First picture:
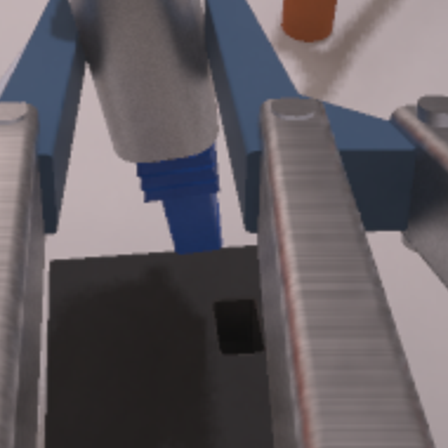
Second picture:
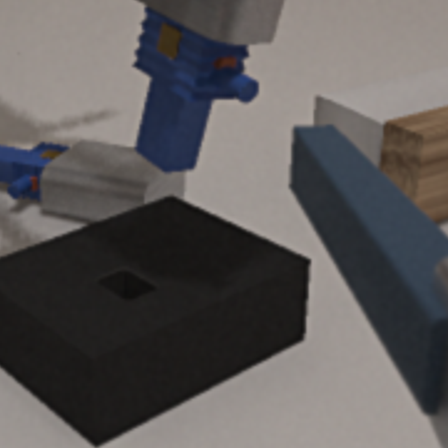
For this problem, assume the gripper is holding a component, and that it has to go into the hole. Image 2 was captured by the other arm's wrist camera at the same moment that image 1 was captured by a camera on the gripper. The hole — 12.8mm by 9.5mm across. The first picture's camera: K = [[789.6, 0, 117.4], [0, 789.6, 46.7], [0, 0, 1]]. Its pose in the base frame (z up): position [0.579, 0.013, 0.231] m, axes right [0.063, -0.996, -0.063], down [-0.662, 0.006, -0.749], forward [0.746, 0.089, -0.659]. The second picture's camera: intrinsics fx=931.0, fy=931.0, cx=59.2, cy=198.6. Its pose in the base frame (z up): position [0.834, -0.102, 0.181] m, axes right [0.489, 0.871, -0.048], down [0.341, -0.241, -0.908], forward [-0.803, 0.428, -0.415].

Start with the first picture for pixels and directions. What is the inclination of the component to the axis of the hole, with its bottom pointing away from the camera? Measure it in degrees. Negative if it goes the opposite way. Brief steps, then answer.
If it were straight, the component would be seen about 36° from end-on
It's seen about 44° from end-on
Its upper end leans 44 - 36 = 8° away from the camera, so its bottom points toward the camera
Answer: -8
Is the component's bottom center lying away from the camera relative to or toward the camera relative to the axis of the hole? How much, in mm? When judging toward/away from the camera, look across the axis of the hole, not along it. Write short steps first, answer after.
The first picture: bottom at [198, 229], hole at [238, 325]
The second picture: bottom at [164, 159], hole at [126, 283]
Let g be the gap along the axis, d the offset away from the first picture's camera, and s the offset to the right in the first picture
s ≈ -9.0 mm
In the first picture it looks 16.9 mm out along the axis: 0.49 g + 0.87 d + 0.04 s = 16.9
In the second picture it looks 27.7 mm out along the axis: 0.87 g - 0.44 d - 0.24 s = 27.7
Solving: g = 30.7 mm, d = 2.6 mm
Answer: 2.6 mm away
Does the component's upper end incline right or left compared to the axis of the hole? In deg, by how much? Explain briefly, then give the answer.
Bottom at [198, 229]
50 mm back along its center line: [145, 16]
If it were straight, that would be at [199, 37]
The difference has a component of 57.0 px left
At about 6.25 px/mm, that's 57.0 / 6.25 = 9.1 mm
Its upper end leans asin(9.1 / 50) = 10° that way, so its bottom points right
Answer: 10° left
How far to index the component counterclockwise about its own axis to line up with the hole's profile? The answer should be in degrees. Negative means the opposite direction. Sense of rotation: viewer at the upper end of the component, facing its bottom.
4
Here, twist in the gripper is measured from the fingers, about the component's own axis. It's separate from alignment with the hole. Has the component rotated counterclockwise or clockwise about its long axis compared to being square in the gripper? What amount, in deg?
1° clockwise
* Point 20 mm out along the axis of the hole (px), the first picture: [241, 274]
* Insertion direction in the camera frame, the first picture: [0.06, 0.75, 0.66]
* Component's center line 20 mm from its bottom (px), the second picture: [184, 77]
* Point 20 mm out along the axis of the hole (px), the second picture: [125, 207]
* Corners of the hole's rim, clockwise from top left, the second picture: [94, 279], [125, 266], [159, 286], [128, 300]
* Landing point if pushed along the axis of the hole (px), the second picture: [164, 278]
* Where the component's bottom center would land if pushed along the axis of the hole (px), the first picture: [197, 311]
